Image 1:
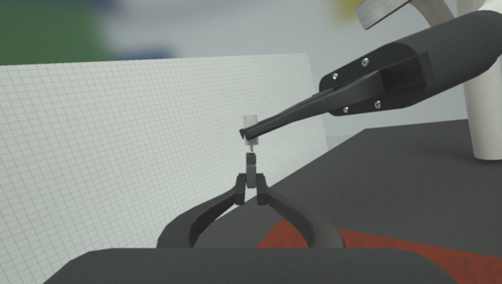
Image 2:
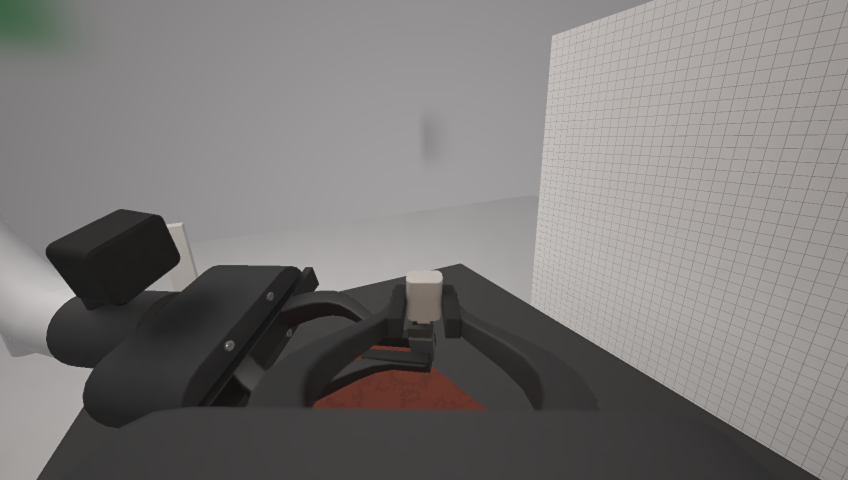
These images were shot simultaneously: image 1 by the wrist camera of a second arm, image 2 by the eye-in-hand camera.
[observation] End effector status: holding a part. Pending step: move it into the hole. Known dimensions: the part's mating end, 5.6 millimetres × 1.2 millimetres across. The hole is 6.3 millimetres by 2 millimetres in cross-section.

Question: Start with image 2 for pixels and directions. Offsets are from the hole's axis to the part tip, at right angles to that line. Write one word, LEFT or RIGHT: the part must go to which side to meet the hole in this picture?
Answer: LEFT
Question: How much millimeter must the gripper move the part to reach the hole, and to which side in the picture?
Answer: 1.8 mm to the left
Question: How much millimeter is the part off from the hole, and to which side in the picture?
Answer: 1.8 mm to the right
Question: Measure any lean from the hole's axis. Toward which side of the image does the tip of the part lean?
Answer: Left
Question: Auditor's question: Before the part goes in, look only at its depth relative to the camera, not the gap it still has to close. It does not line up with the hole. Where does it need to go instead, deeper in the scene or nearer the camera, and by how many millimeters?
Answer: Deeper in the scene, 1.1 mm
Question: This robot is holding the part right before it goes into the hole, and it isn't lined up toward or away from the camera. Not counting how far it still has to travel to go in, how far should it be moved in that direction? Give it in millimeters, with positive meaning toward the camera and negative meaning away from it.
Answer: -1.1 mm
